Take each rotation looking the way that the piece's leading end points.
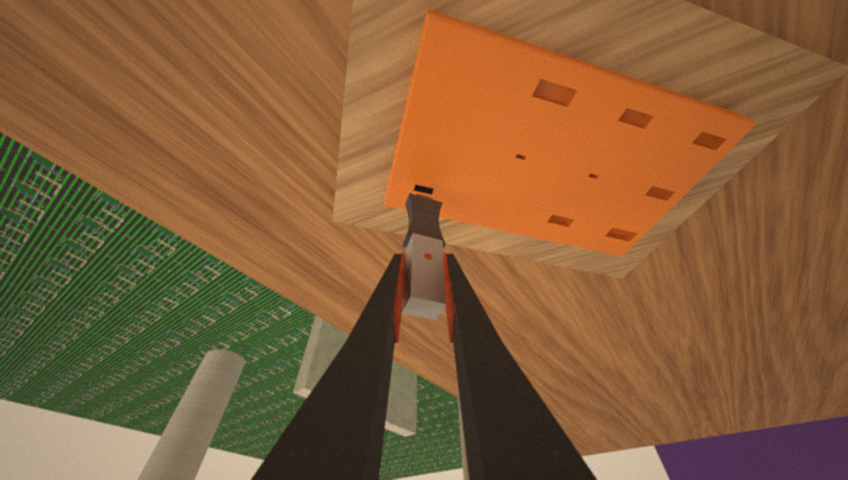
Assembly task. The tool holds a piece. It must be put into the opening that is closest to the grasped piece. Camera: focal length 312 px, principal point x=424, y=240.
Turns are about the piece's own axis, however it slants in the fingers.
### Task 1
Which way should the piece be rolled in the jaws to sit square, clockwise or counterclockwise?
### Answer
Counterclockwise
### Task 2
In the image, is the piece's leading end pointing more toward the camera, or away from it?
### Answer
Away
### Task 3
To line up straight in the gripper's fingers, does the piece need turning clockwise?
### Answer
No
